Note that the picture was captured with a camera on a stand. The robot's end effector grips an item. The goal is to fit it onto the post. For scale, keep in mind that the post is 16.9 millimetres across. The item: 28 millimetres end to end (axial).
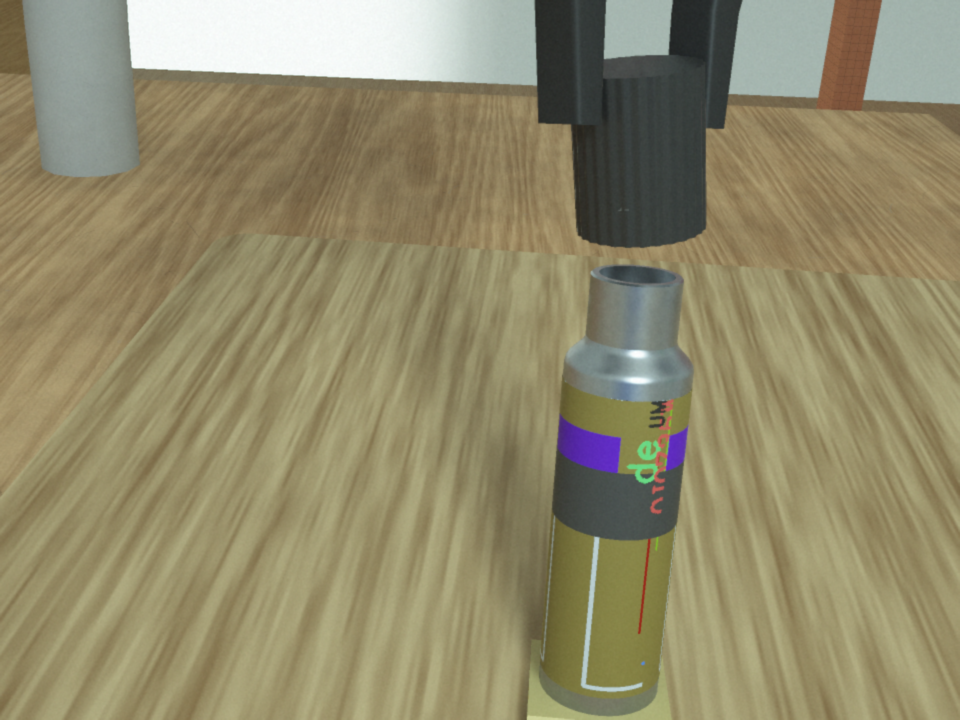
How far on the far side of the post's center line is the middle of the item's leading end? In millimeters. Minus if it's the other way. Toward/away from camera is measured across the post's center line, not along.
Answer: 0
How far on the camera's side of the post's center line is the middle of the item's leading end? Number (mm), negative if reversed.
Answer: 0
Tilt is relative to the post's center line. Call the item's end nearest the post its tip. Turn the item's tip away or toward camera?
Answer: toward
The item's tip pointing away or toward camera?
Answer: away
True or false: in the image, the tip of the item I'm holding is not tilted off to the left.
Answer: True
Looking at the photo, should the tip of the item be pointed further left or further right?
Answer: It should be pointed further left.
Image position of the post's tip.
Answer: (637, 274)
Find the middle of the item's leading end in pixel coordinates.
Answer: (640, 228)
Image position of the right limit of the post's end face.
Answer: (684, 278)
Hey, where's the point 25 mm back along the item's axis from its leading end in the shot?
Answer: (636, 86)
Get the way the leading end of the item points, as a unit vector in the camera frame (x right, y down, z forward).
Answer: [0.08, 0.92, 0.39]
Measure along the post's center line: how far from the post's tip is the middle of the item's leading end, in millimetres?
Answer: 9 mm
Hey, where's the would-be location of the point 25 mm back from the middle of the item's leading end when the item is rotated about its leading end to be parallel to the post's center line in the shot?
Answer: (654, 84)
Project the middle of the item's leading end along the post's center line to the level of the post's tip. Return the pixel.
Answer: (636, 274)
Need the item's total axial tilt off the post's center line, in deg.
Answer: 9.6°
